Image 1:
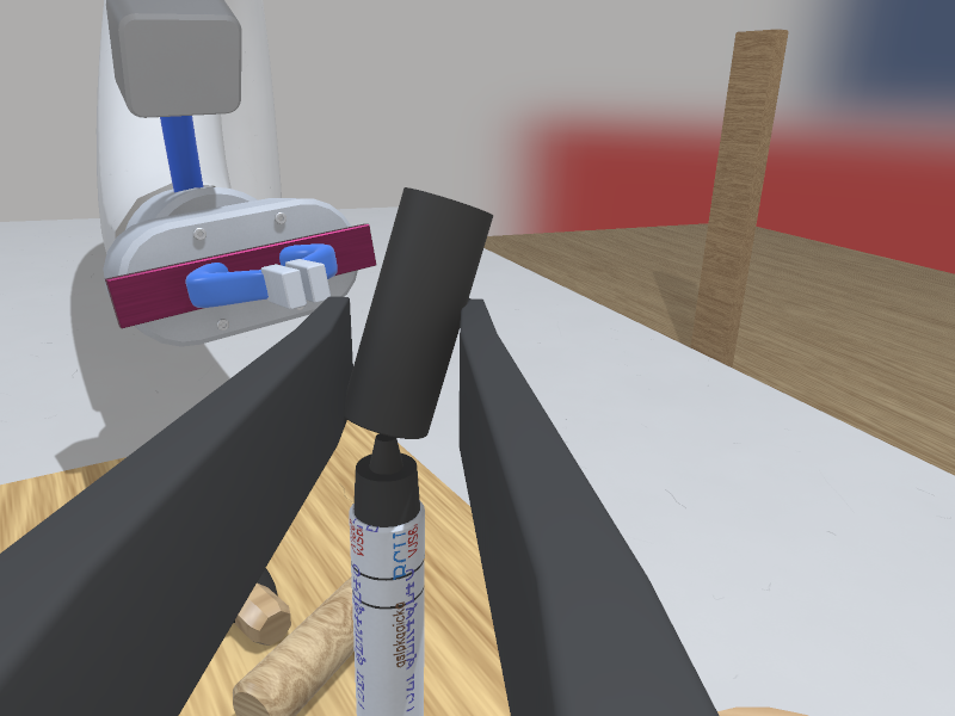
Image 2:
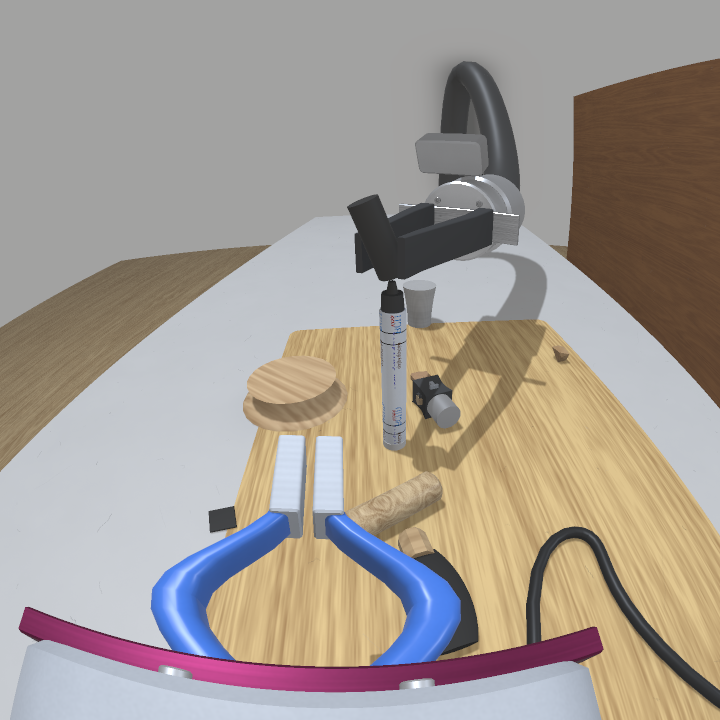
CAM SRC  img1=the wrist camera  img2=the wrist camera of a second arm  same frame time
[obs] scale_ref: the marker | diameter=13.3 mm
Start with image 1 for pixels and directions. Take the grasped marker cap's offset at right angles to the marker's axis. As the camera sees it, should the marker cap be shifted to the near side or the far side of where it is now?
the far side
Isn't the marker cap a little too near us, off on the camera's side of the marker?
Yes
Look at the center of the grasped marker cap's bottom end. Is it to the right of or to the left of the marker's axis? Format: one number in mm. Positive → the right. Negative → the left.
-0.2
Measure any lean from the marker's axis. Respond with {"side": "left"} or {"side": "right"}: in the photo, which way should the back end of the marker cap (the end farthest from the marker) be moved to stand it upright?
{"side": "left"}
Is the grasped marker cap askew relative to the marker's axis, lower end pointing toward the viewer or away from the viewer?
toward
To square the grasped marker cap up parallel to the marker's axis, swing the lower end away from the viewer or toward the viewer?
away
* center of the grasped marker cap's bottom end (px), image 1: (384, 423)
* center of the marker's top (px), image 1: (385, 436)
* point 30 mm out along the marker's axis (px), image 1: (383, 285)
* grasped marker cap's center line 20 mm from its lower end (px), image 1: (414, 321)
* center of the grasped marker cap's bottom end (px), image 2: (393, 273)
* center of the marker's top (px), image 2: (391, 281)
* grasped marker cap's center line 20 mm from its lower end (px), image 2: (379, 240)
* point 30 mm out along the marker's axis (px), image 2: (390, 226)
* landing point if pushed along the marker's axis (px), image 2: (393, 280)
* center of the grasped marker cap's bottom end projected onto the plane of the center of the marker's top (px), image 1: (384, 440)
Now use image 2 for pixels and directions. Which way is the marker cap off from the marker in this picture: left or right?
right
